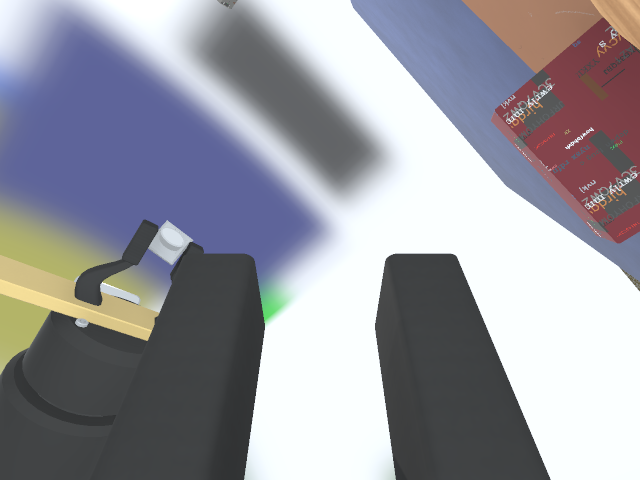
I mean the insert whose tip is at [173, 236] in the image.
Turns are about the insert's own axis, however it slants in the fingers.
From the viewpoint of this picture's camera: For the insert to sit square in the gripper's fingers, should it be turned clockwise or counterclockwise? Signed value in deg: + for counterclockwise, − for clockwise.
12.8
